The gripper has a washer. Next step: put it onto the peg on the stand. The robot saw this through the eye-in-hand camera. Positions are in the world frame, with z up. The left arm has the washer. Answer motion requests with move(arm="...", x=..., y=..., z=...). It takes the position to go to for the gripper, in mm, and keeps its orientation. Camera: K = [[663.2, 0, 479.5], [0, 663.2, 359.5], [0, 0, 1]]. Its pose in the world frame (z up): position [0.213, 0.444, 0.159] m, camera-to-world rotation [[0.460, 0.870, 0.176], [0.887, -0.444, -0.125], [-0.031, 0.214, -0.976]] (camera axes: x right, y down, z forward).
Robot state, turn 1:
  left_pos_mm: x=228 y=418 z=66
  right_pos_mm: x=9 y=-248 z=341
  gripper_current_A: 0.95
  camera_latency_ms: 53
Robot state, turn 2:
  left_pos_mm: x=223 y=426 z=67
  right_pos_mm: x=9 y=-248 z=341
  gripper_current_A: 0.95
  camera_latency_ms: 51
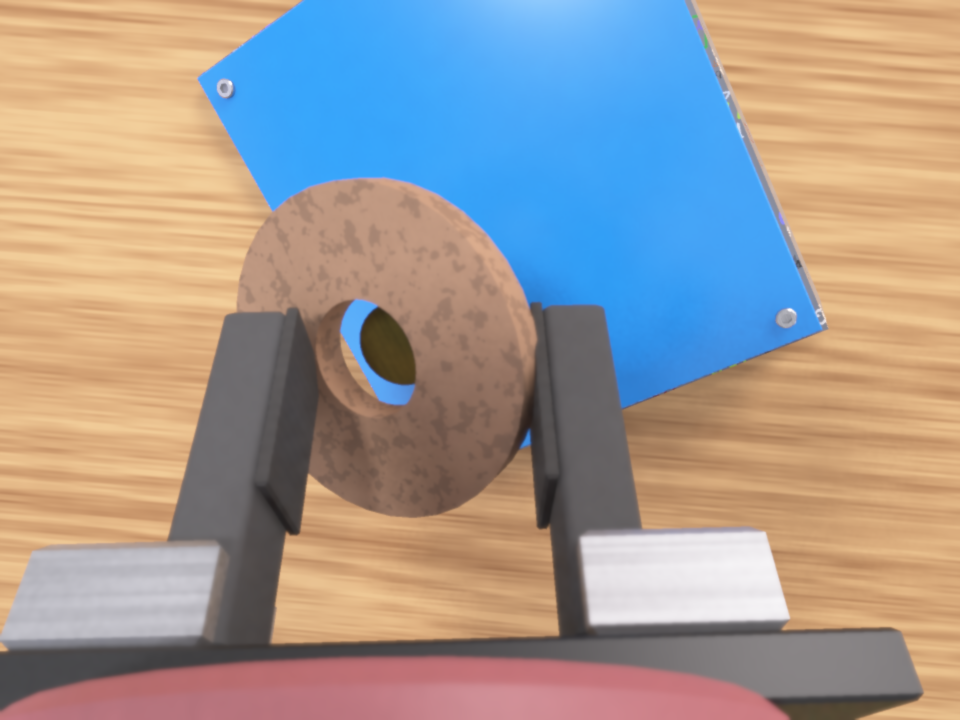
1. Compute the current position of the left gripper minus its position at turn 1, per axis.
x=-5 y=8 z=1
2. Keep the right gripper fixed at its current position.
move(arm="right", x=9, y=-248, z=341)
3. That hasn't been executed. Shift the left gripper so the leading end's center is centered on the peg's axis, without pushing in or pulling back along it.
move(arm="left", x=224, y=425, z=67)
